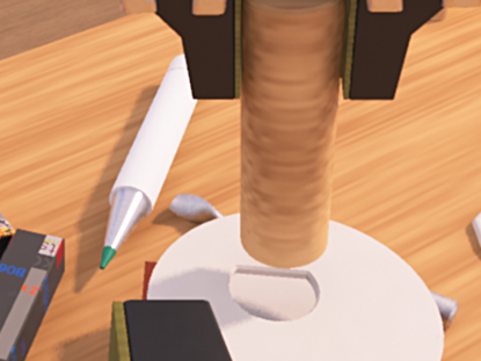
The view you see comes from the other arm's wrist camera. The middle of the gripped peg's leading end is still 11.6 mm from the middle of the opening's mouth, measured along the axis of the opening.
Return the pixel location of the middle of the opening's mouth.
(273, 287)

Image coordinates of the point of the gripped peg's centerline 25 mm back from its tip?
(286, 167)

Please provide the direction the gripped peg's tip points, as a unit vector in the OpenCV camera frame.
[0.13, 0.78, 0.62]

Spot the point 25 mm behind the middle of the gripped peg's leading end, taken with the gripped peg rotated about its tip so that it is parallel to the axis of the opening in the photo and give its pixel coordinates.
(296, 166)

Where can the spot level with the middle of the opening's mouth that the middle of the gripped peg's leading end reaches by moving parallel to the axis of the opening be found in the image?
(277, 271)

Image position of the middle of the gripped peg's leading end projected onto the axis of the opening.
(278, 255)

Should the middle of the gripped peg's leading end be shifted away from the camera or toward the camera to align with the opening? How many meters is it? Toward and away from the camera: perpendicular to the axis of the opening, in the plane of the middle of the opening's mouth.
0.006 m toward

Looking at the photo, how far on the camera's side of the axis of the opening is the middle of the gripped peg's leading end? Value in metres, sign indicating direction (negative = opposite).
-0.006

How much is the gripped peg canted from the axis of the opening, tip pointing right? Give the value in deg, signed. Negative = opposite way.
5.4

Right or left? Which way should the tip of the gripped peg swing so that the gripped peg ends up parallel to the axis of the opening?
left

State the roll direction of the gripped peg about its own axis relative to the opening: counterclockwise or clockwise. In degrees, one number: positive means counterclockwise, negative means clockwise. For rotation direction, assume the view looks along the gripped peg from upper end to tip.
-1.8

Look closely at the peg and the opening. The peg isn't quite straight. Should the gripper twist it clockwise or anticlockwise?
anticlockwise
